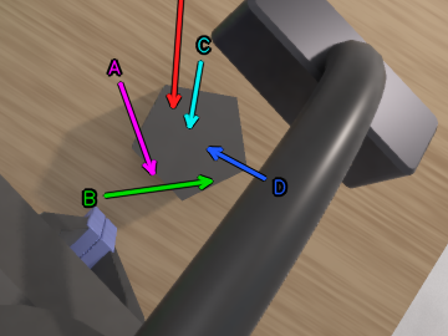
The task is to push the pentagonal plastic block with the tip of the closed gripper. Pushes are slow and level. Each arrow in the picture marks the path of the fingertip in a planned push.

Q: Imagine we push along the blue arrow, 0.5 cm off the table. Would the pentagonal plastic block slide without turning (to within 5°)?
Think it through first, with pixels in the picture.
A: The push goes from (264, 178) to (209, 149).
In the picture, it goes mostly left.
The center of mass is at (189, 138).
The push's line passes through the center of mass.
Pushing left, through the center of mass, slides it with almost no turn.
Answer: Yes.
